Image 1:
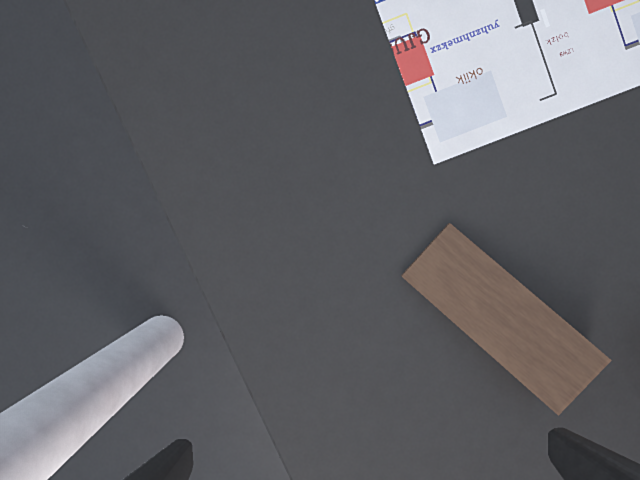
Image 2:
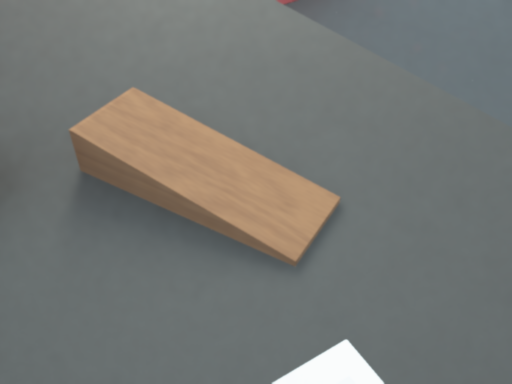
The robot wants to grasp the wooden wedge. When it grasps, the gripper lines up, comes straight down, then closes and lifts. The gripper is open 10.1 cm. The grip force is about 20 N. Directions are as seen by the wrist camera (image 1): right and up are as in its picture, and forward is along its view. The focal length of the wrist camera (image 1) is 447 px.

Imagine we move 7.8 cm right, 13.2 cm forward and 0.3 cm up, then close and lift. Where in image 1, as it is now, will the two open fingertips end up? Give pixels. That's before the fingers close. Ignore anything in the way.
(391, 341) and (566, 335)

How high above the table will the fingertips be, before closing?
0.8 cm

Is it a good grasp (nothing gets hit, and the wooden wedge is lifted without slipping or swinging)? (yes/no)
no
